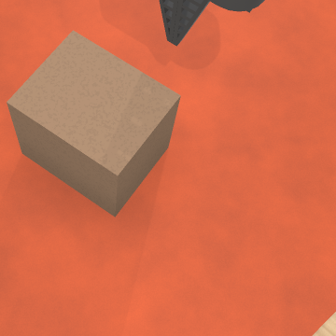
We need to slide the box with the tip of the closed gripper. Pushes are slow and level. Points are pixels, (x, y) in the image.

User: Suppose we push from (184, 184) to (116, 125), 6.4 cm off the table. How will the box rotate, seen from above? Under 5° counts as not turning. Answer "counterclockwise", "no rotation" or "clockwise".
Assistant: no rotation
